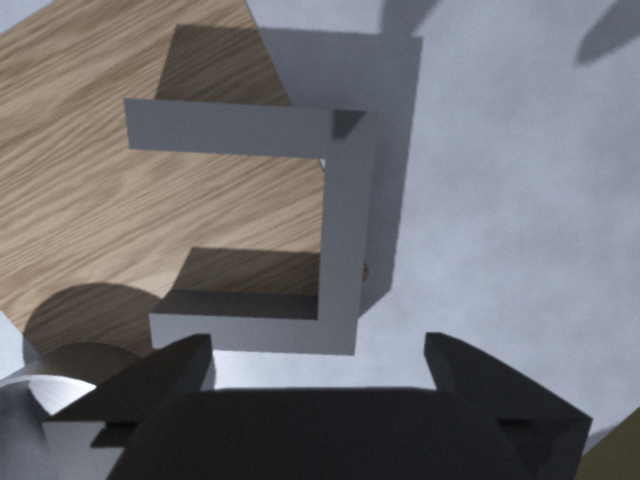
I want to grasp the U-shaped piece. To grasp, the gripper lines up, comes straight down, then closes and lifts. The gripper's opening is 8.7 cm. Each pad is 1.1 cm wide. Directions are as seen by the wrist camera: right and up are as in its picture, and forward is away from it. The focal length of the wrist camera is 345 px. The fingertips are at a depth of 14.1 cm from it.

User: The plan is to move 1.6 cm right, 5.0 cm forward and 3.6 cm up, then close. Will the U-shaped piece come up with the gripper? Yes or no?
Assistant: No
